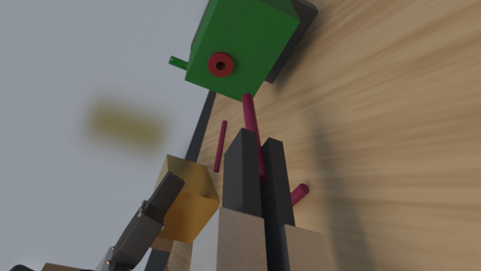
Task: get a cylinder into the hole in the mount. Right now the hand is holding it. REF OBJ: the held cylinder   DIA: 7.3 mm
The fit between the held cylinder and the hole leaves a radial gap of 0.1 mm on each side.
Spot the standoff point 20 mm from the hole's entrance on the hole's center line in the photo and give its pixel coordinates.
(220, 80)
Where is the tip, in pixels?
(247, 97)
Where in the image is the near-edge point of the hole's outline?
(220, 61)
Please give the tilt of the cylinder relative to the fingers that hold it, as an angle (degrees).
6
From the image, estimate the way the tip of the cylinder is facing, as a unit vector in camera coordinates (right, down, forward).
[-0.05, -0.60, 0.80]
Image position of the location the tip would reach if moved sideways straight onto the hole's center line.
(219, 93)
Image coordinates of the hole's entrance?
(220, 66)
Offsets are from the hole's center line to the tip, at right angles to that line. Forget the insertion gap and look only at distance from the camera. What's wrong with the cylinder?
Too far from the camera.
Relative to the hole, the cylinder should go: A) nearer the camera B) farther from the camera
A
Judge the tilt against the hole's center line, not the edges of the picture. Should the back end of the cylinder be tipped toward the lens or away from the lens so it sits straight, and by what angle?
Away from the lens, 3°
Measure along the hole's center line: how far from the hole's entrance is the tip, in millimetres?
36.8 mm
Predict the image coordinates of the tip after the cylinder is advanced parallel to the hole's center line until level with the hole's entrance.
(244, 69)
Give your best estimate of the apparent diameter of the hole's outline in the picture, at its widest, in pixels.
10
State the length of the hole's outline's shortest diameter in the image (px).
9
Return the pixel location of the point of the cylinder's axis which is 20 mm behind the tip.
(249, 114)
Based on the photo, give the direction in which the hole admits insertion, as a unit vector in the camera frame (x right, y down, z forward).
[-0.02, -0.65, 0.76]
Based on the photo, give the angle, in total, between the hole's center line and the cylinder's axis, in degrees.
3
